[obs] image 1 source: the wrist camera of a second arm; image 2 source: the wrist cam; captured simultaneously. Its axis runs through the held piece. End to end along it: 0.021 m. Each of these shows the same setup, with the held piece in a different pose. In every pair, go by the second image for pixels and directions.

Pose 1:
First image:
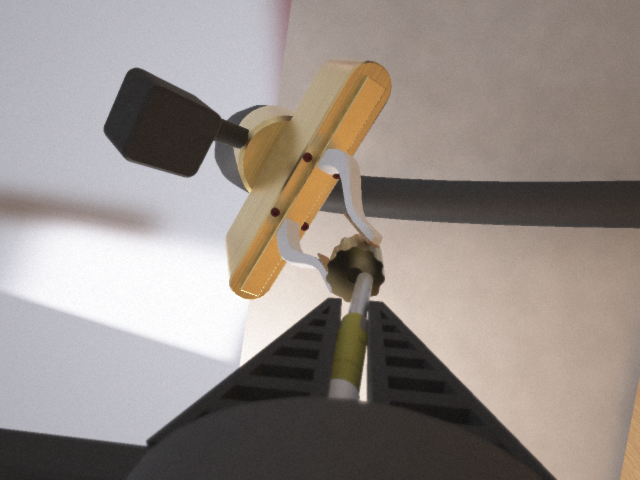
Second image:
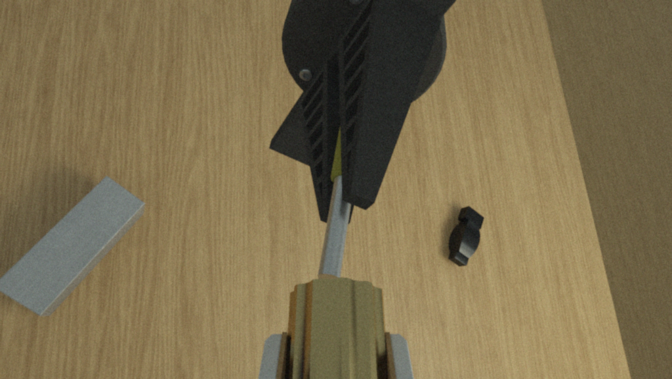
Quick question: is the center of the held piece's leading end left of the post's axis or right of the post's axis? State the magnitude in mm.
right, 2.2 mm

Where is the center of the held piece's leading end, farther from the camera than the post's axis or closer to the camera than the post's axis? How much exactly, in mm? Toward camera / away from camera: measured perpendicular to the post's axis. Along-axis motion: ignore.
closer, 2.9 mm
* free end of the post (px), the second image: (328, 278)
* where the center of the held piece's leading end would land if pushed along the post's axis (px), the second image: (339, 275)
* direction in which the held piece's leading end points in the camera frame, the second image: [0.00, -0.84, 0.54]

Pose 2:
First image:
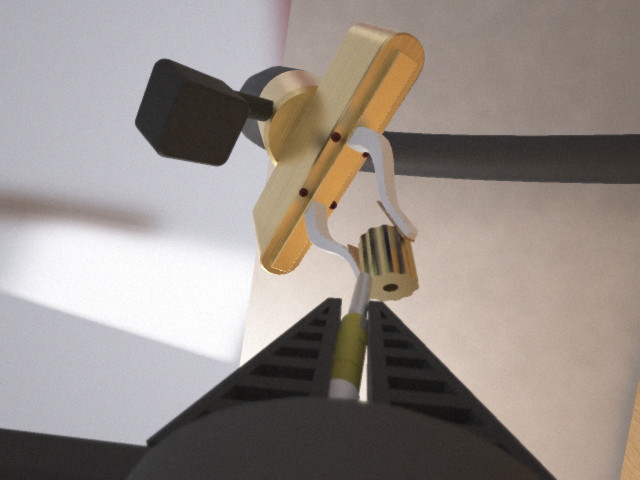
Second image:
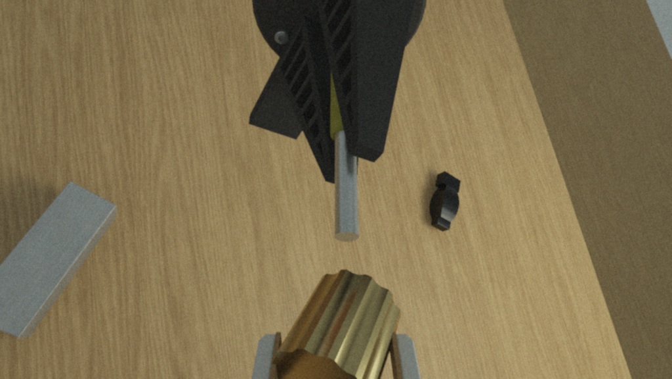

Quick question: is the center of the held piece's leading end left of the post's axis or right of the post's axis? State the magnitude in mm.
right, 1.8 mm

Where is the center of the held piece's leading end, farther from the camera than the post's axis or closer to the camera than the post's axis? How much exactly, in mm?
farther, 10.9 mm

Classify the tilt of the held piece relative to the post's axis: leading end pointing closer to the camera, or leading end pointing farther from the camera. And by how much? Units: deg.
farther, 28 degrees
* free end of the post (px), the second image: (346, 236)
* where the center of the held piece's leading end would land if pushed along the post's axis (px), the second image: (355, 255)
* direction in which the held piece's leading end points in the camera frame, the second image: [0.37, -0.49, 0.79]

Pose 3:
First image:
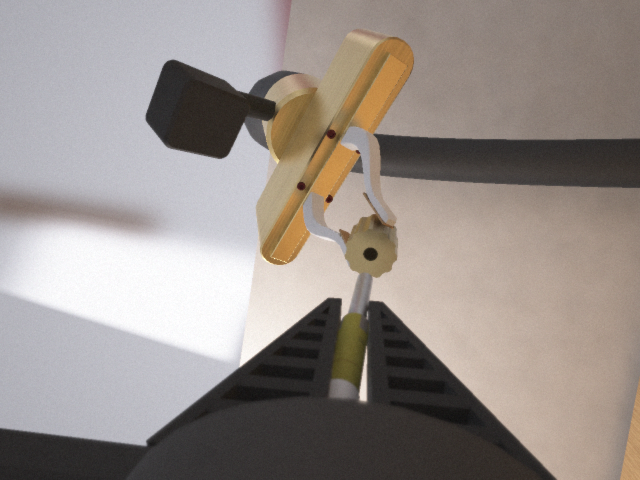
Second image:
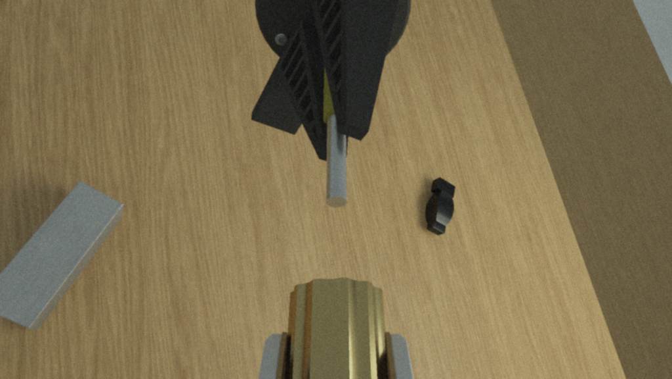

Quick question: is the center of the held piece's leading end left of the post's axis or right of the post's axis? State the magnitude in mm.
0.0 mm

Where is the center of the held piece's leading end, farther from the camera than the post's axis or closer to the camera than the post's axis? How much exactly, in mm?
0.0 mm

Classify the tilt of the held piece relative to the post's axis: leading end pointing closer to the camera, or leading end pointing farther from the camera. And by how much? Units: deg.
0 degrees
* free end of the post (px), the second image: (336, 202)
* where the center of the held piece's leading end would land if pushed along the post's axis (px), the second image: (336, 202)
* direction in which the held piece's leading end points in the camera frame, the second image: [0.00, -0.84, 0.54]

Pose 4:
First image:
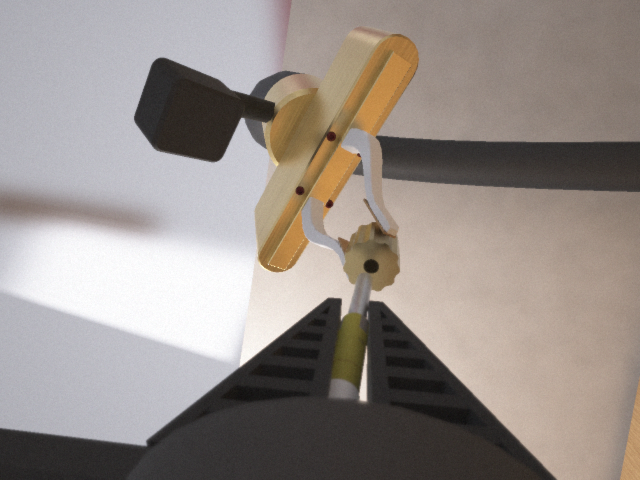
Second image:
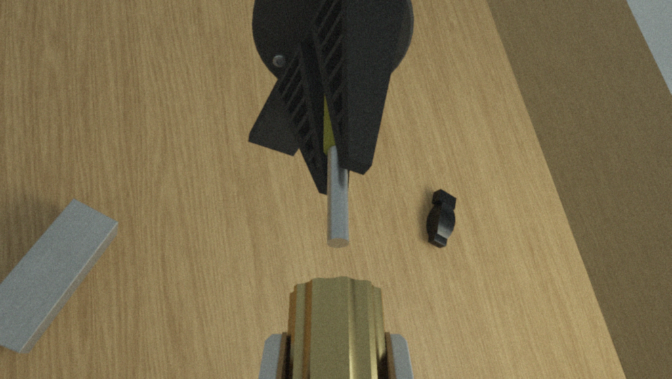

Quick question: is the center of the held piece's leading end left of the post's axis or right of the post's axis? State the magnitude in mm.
left, 0.5 mm

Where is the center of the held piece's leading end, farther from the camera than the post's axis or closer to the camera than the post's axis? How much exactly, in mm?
farther, 1.0 mm

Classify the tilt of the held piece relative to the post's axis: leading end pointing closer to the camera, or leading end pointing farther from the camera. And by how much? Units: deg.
farther, 1 degree
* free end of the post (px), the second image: (337, 243)
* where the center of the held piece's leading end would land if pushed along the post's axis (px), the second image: (335, 245)
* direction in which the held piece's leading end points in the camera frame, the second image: [-0.01, -0.82, 0.57]

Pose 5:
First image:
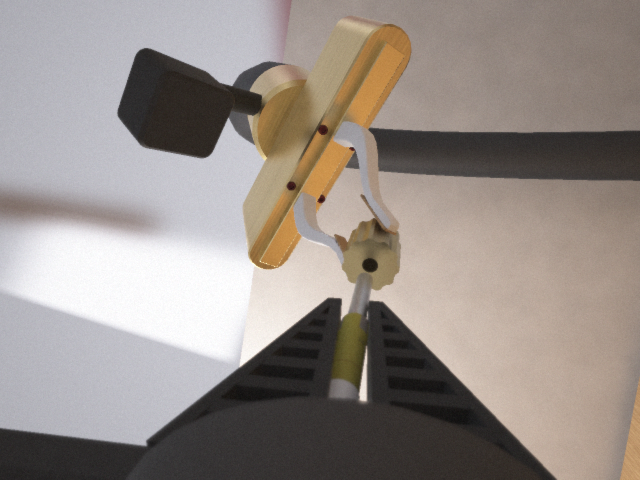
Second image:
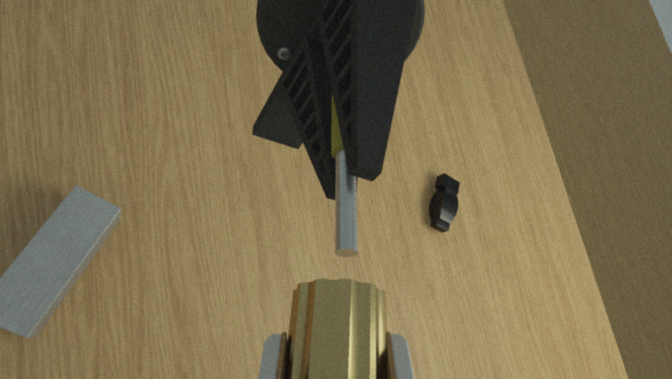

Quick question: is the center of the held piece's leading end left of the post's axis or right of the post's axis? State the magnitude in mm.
left, 1.6 mm

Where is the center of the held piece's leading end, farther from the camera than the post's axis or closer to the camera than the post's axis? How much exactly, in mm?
farther, 0.1 mm

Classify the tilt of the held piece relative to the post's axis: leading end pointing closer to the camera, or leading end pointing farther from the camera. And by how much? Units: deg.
farther, 1 degree
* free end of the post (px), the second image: (346, 253)
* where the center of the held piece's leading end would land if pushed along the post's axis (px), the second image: (339, 253)
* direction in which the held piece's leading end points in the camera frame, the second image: [0.05, -0.85, 0.52]

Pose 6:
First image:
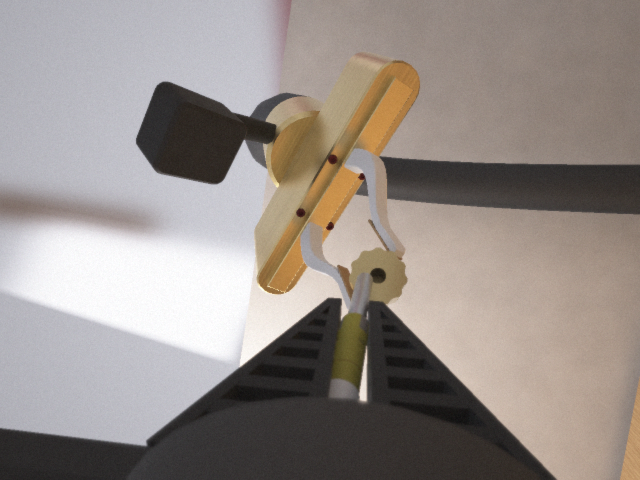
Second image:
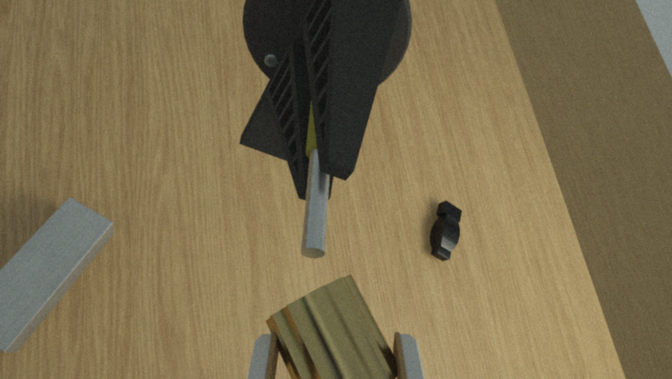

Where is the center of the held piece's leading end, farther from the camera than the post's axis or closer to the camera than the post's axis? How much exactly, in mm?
farther, 4.1 mm

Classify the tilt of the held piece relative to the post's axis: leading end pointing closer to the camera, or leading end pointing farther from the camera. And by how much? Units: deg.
closer, 14 degrees
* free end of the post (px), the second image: (312, 253)
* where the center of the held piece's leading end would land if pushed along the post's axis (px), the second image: (312, 261)
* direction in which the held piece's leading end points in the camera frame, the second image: [-0.47, -0.84, 0.28]
